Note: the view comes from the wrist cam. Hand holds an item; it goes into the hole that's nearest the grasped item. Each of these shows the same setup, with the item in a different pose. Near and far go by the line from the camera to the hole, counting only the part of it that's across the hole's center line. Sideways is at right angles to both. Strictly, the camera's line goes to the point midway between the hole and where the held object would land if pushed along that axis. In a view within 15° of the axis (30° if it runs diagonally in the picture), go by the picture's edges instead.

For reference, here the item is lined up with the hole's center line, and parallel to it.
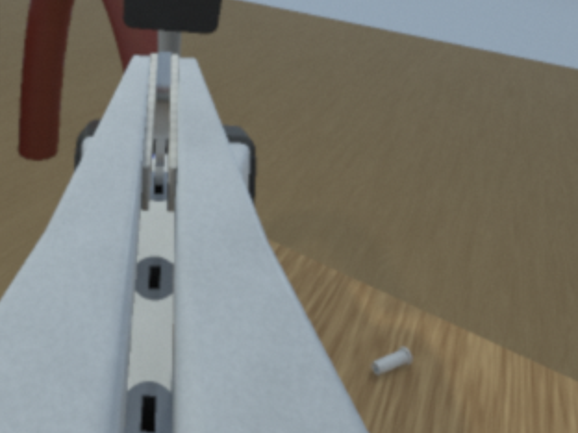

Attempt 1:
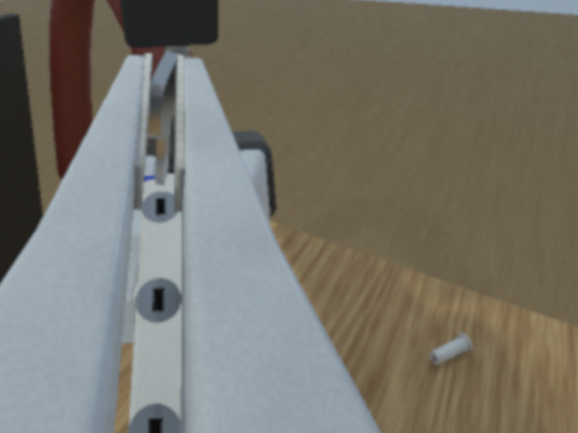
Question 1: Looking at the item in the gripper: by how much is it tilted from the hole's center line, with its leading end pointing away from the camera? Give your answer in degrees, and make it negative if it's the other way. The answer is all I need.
1
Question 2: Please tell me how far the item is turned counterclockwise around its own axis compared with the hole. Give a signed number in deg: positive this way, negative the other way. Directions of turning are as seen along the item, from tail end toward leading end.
-15
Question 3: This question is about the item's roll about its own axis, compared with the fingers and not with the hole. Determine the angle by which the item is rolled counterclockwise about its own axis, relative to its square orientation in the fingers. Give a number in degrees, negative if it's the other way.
-14
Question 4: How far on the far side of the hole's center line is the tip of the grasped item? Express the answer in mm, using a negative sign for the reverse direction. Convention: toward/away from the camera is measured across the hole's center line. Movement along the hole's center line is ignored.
0.6
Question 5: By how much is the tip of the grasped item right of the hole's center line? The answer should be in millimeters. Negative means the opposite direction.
1.1
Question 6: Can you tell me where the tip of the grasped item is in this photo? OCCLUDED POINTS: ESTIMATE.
(160, 182)

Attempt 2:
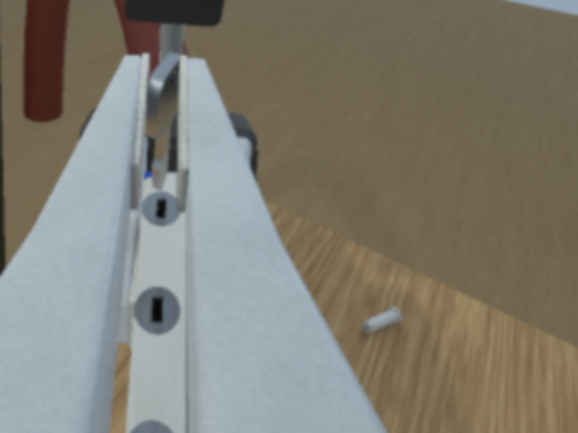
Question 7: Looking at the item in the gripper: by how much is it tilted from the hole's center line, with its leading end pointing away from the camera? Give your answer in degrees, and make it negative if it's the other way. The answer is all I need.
-9
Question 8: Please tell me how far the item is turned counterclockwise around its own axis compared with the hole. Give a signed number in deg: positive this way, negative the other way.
-21
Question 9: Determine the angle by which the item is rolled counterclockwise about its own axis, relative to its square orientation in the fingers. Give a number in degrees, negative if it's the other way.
-21
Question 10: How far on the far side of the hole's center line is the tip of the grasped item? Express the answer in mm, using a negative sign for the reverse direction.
1.0
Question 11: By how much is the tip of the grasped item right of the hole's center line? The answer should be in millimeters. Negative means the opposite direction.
-1.3
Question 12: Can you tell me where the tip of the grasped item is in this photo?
(158, 187)

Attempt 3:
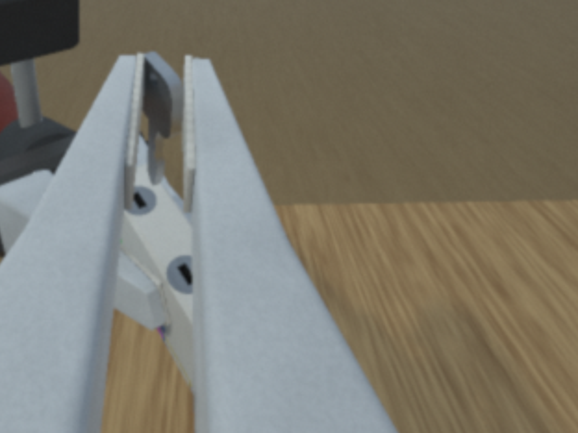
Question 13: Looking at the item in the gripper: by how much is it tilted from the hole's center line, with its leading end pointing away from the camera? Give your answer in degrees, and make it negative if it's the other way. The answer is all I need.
-1
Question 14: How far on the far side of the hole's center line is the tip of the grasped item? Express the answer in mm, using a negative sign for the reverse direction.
-8.5
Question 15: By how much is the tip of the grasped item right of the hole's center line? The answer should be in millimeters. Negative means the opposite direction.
5.2
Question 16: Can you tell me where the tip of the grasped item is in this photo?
(155, 182)

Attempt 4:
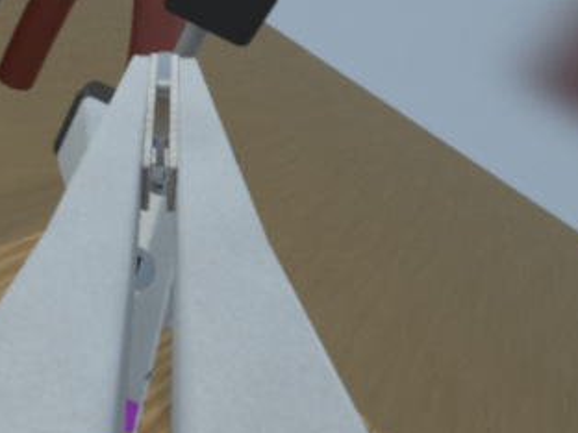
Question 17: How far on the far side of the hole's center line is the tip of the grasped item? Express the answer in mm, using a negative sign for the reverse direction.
-1.9
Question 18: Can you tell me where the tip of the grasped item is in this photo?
(158, 182)

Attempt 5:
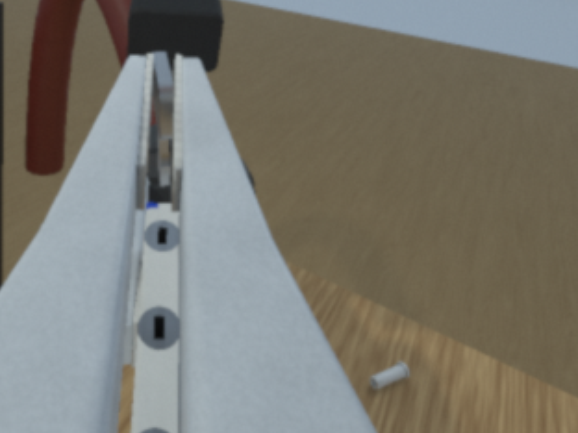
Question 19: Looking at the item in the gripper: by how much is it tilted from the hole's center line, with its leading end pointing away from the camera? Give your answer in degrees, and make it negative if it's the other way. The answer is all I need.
0
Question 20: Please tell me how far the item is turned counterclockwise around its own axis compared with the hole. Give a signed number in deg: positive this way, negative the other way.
10
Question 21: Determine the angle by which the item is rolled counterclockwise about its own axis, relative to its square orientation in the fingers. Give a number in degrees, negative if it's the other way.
10
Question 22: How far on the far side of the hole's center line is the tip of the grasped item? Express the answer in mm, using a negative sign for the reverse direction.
-1.3
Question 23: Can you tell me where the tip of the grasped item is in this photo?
(164, 183)

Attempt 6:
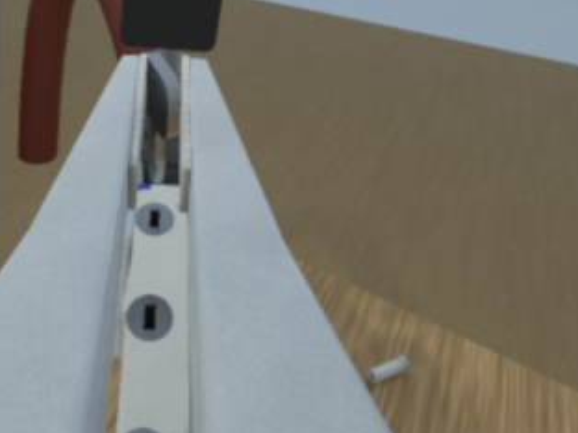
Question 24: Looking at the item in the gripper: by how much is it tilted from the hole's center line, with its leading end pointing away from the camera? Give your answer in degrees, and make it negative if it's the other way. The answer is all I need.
0
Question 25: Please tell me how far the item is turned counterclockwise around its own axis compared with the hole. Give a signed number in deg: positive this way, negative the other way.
25
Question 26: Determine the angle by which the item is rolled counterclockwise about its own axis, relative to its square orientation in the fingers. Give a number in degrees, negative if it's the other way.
25
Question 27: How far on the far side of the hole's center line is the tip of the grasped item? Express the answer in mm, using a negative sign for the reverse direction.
5.3
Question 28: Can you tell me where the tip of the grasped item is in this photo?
(156, 181)

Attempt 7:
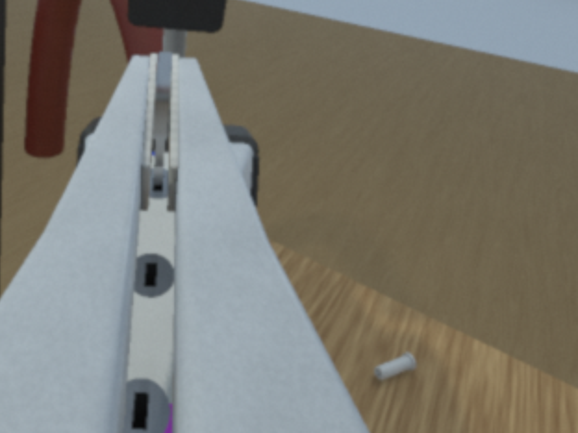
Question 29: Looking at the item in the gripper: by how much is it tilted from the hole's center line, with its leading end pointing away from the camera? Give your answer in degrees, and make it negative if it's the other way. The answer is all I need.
0
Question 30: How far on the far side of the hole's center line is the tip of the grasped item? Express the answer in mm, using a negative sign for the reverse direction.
0.0
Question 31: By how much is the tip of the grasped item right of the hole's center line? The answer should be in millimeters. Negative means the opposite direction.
0.0
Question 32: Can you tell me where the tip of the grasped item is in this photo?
(158, 182)
